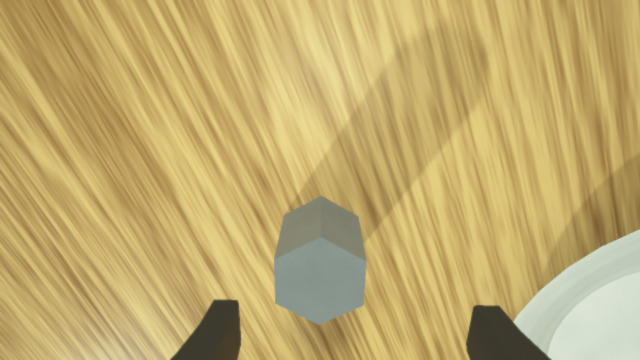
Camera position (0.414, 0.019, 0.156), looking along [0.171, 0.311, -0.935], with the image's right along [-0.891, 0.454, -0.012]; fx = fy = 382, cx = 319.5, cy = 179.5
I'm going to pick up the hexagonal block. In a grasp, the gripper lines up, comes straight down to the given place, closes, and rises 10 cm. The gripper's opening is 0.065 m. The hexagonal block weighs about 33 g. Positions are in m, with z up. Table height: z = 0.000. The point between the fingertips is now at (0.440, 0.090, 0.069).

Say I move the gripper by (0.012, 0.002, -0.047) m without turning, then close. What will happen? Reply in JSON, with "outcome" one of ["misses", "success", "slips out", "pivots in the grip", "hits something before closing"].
{"outcome": "success"}

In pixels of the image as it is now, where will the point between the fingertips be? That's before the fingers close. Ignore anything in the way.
(322, 254)
